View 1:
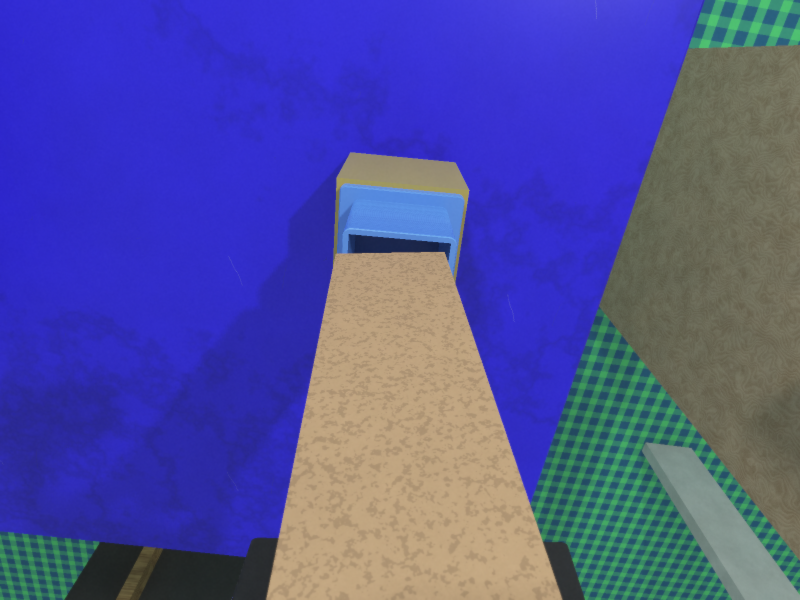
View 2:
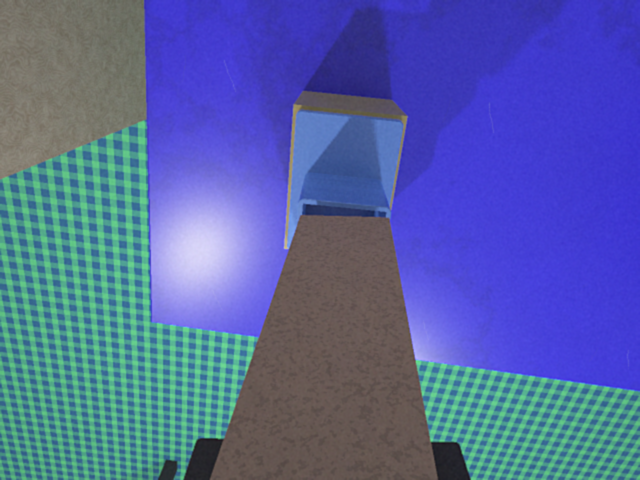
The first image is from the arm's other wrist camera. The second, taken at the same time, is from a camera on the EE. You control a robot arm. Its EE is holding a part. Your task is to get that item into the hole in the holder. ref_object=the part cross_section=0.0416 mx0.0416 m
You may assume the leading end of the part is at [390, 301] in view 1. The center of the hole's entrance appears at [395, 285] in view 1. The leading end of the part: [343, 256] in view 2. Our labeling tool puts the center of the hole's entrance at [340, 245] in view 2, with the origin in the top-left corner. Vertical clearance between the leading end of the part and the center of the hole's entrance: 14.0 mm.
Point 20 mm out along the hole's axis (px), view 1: [394, 306]
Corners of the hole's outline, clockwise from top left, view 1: [348, 234], [451, 243], [438, 333], [343, 325]
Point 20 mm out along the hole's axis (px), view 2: [340, 263]
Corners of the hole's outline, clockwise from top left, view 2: [302, 203], [386, 211], [374, 284], [296, 276]
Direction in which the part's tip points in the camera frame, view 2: [0.08, -0.41, 0.91]
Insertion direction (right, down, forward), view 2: [0.04, -0.42, 0.91]
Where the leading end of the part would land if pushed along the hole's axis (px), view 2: [343, 244]
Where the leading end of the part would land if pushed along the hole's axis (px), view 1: [391, 287]
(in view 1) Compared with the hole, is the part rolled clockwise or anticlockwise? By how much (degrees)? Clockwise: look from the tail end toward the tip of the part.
Anticlockwise, 6°
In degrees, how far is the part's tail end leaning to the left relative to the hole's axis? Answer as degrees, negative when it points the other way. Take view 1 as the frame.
-3
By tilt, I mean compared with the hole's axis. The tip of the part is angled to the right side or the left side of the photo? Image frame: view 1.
It is angled to the left side.
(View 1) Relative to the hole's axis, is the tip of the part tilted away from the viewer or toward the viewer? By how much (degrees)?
0°
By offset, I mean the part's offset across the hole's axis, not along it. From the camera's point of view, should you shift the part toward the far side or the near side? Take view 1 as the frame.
The near side
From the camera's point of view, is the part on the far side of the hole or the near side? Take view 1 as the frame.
The far side
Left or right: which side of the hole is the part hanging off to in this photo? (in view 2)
right
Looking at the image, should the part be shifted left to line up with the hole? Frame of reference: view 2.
Yes
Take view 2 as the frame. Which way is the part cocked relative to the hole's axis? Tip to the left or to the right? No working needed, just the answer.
Right
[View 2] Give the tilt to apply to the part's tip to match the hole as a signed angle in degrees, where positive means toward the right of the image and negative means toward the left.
-3°
